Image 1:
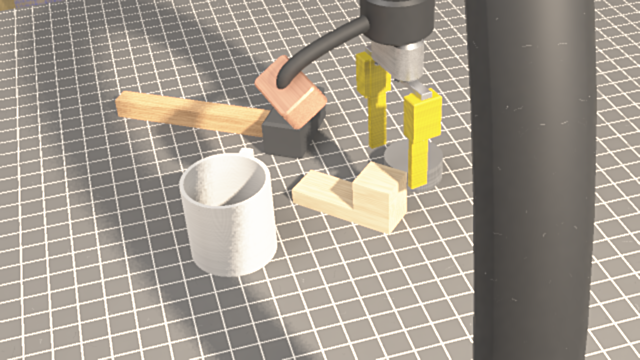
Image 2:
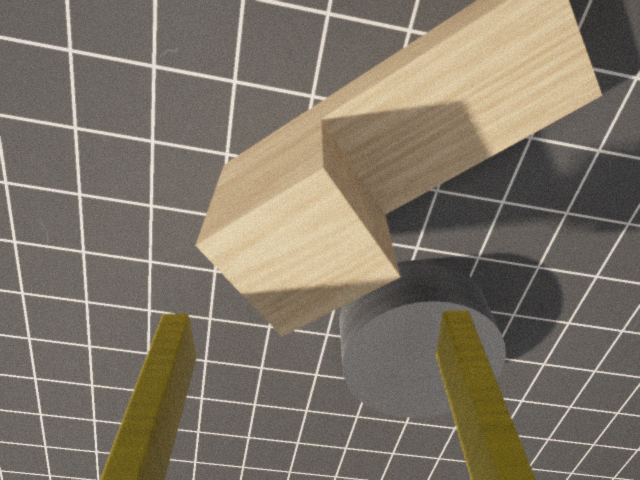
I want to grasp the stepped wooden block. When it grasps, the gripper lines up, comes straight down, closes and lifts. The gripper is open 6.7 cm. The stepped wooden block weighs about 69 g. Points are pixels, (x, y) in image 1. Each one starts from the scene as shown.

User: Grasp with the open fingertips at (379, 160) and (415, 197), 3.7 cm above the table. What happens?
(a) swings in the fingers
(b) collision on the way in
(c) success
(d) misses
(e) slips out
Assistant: e

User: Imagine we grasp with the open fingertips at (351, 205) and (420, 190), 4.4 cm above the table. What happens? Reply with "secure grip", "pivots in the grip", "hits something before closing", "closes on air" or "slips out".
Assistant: slips out

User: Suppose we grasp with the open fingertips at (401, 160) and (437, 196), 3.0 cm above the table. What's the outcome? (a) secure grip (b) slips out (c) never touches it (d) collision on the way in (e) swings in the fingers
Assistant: c
